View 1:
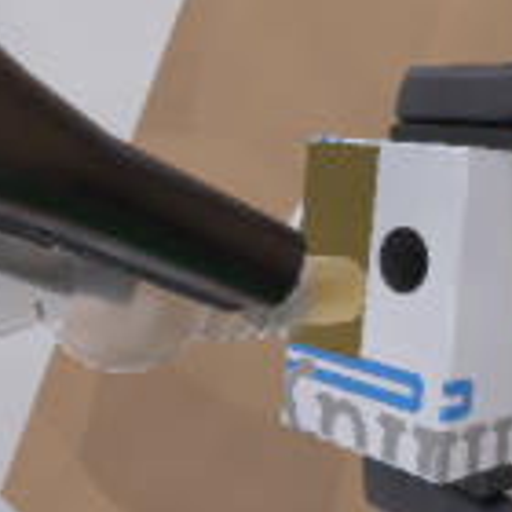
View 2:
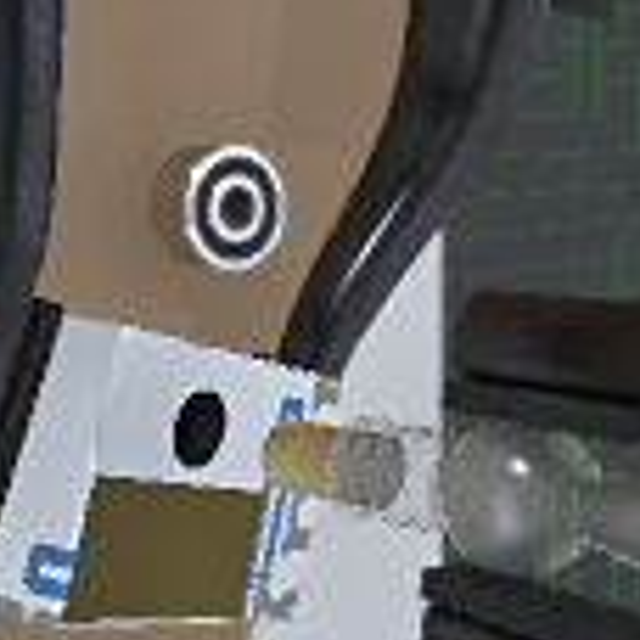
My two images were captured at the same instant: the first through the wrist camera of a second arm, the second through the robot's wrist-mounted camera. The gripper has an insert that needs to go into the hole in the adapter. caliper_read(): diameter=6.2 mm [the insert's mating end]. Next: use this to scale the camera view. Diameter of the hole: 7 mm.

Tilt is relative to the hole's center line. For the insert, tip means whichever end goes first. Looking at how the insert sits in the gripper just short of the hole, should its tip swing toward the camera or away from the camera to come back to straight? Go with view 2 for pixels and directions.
Its tip should swing 3° toward the camera.
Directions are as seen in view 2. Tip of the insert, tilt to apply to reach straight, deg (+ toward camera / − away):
3°
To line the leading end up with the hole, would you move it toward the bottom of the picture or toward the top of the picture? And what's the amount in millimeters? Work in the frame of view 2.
0.7 mm up
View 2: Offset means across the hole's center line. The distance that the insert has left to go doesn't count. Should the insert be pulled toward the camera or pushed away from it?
pulled
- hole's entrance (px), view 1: (403,260)
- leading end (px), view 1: (345,289)
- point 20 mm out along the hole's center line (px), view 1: (244,264)
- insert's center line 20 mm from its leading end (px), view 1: (169,287)
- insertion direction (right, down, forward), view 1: [0.65, 0.10, 0.75]
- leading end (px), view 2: (283,454)
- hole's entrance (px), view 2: (200,429)
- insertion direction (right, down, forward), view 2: [-0.88, -0.10, 0.46]
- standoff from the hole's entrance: 7.1 mm
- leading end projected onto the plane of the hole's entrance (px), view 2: (218,440)
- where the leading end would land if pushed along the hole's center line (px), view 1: (395,286)
